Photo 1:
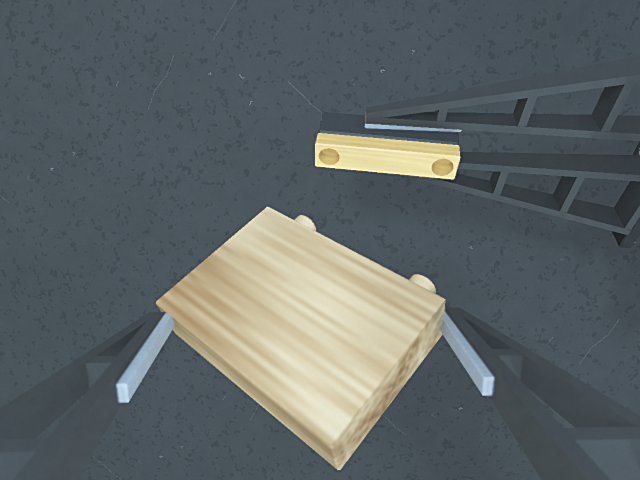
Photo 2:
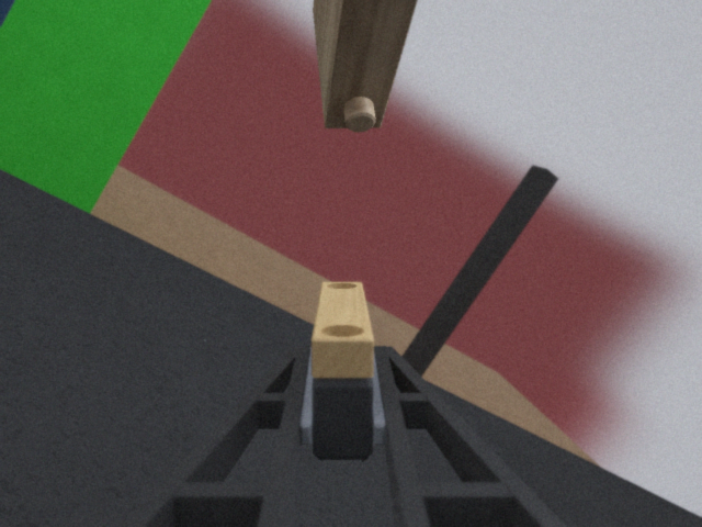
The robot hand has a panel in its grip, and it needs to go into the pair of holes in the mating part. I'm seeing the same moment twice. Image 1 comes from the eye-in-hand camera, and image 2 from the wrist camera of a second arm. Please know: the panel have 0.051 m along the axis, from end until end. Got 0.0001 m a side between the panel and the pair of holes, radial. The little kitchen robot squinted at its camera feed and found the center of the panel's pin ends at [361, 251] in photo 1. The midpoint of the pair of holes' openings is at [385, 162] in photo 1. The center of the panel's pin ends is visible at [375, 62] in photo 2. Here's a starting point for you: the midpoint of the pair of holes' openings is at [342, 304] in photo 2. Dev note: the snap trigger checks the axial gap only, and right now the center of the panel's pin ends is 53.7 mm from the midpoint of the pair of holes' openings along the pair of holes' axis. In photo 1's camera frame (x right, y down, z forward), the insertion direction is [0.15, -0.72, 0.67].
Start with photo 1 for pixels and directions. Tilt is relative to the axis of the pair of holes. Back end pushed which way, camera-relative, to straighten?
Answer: Toward the camera.

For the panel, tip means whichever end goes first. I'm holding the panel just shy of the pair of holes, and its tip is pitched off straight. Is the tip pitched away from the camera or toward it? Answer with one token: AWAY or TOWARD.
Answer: TOWARD

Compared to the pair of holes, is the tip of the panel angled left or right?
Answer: Right.

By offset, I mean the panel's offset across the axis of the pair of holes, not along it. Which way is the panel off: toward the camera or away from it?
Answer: Toward the camera, 8 mm.

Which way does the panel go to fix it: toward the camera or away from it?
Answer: Away from the camera, 8 mm.

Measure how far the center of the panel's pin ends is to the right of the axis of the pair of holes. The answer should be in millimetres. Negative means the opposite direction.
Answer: -5

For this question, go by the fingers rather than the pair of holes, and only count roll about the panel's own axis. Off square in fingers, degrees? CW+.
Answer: -12°

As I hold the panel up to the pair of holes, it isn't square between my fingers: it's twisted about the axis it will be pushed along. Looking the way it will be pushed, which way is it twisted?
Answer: Counterclockwise

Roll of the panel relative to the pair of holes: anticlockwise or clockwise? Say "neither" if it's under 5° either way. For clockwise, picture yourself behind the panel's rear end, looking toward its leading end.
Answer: anticlockwise

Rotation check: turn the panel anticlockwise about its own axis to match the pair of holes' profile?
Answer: no

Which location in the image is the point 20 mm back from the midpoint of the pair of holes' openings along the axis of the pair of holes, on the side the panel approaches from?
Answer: [382, 196]

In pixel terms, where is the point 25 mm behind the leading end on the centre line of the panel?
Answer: [307, 308]

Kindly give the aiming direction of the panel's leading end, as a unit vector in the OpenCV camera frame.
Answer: [0.65, -0.62, 0.44]

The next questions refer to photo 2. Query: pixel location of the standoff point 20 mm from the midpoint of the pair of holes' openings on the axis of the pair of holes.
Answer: [342, 216]

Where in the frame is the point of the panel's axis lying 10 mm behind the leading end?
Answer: [370, 28]

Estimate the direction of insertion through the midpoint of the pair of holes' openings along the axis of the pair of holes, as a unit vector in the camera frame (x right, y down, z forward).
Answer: [0.00, 0.99, 0.16]

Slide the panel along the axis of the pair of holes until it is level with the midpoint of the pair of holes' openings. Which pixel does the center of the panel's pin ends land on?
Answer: [373, 299]

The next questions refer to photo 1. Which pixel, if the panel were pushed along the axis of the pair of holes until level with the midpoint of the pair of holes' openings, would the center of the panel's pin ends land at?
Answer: [373, 144]
